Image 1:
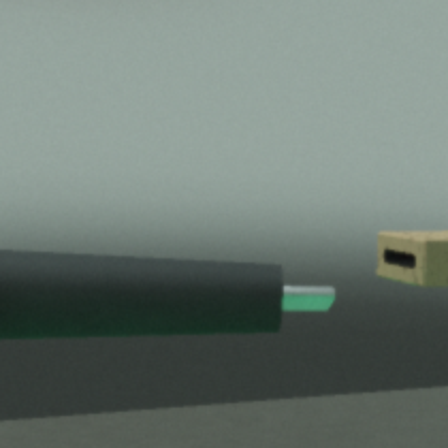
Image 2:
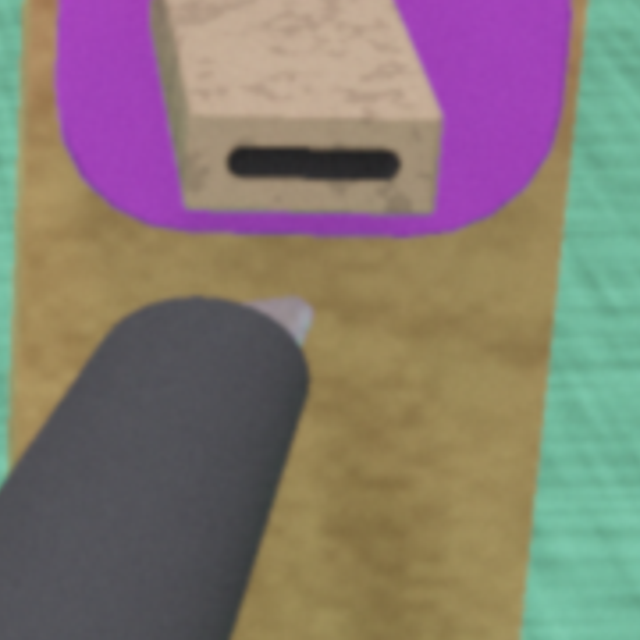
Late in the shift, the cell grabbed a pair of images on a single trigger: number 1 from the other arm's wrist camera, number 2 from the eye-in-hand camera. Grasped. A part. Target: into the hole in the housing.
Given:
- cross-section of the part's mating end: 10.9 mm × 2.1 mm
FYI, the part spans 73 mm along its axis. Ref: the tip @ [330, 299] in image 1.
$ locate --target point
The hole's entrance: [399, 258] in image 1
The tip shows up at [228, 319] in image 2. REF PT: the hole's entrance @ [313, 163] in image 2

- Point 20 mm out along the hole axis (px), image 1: [278, 260]
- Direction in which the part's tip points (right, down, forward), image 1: [0.99, 0.03, 0.17]
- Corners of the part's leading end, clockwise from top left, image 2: [146, 314], [304, 295], [311, 324], [154, 343]
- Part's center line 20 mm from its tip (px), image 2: [151, 474]
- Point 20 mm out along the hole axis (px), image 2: [357, 307]
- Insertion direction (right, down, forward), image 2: [0.02, -0.34, 0.94]
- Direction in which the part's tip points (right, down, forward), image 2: [0.33, -0.31, 0.89]
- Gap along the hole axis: 8.8 mm
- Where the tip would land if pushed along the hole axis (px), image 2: [215, 256]
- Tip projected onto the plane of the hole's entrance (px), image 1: [381, 297]
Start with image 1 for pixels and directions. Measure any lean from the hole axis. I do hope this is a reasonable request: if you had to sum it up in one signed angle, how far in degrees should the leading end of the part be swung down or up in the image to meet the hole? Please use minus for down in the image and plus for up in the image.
+2.3°
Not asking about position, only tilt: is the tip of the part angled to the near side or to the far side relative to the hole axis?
Near side
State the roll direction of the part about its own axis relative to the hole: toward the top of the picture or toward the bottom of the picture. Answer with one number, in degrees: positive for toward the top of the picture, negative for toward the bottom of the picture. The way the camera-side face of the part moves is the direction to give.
17.2
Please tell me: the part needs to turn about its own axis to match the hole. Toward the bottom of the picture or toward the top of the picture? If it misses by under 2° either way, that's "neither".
Down
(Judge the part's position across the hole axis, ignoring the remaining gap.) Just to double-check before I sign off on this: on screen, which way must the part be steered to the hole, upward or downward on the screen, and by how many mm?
Upward, 5.9 mm
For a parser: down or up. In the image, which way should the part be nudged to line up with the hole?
up
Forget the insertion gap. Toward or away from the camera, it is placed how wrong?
Too far away from the camera
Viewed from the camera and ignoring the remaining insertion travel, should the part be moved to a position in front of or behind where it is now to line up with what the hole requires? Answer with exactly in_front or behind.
in_front
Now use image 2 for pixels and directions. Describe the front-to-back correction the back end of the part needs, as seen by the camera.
Leaning away from the camera
